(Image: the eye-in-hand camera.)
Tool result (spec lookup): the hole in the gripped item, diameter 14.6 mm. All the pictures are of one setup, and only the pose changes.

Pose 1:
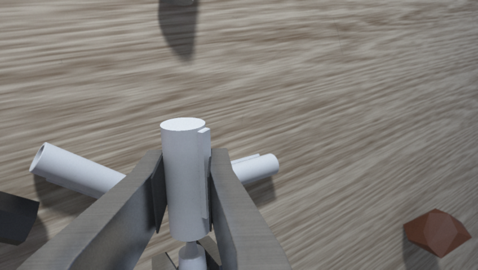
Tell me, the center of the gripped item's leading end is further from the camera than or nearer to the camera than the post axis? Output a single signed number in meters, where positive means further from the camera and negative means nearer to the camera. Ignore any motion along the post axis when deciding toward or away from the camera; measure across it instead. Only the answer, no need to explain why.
0.0000

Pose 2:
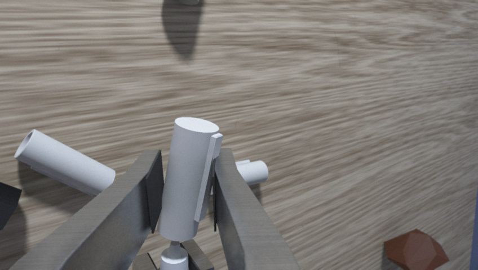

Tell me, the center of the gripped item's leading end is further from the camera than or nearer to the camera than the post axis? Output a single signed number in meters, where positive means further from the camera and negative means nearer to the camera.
0.0021

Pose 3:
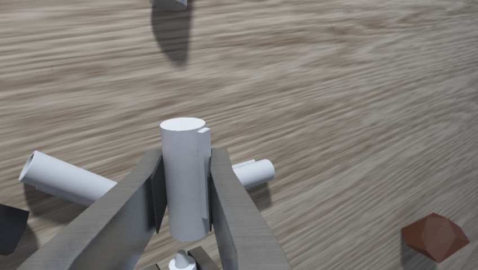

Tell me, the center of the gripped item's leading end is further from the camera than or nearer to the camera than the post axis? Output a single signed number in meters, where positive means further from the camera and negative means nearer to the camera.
0.0035

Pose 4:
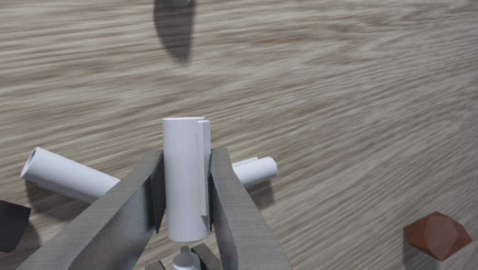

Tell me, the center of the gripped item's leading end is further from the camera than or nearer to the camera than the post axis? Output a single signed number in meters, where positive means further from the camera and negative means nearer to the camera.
-0.0013

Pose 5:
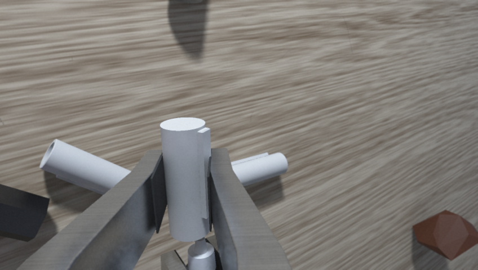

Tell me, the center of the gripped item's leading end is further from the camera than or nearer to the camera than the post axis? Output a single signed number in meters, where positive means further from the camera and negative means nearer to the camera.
0.0012

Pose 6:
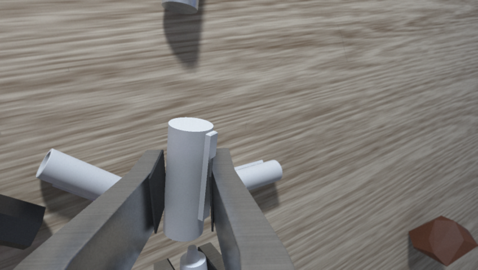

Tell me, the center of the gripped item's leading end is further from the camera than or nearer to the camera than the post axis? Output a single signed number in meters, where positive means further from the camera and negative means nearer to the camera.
-0.0002

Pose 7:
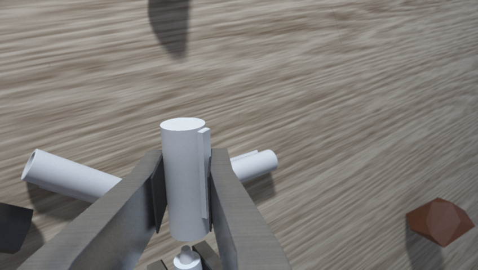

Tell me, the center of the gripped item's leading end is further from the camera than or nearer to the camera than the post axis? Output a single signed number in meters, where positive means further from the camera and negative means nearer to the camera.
0.0035

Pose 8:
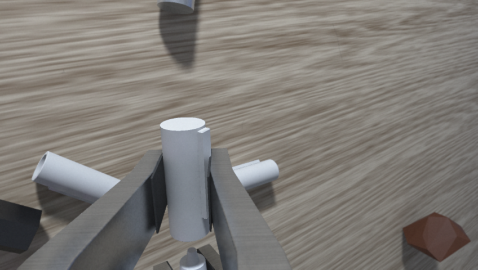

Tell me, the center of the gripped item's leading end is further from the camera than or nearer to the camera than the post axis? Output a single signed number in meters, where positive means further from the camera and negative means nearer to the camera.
-0.0003
